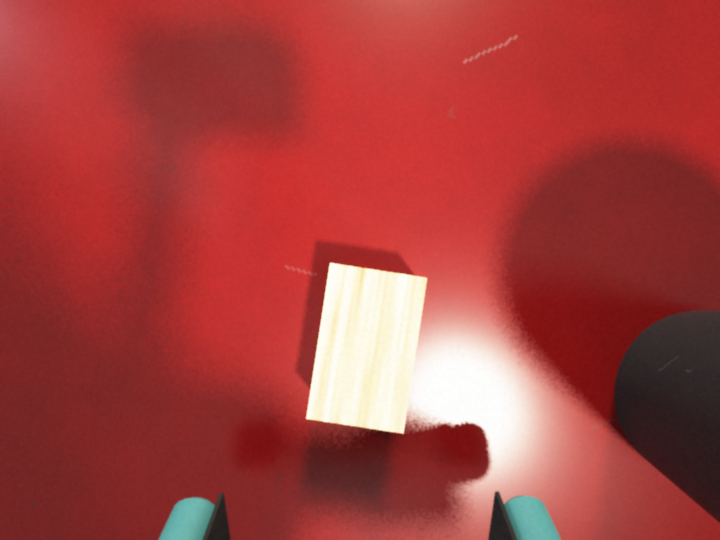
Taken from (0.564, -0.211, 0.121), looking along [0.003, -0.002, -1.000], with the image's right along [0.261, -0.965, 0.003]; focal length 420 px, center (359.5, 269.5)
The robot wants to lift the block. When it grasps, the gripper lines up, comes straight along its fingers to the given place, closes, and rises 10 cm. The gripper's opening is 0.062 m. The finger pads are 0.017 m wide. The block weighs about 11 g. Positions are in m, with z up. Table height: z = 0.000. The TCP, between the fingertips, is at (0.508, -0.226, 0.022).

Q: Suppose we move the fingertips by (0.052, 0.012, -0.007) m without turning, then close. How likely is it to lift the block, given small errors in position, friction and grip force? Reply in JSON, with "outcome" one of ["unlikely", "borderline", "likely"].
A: {"outcome": "likely"}

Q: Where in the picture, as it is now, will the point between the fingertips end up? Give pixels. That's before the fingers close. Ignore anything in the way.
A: (367, 291)

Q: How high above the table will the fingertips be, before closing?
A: 0.014 m
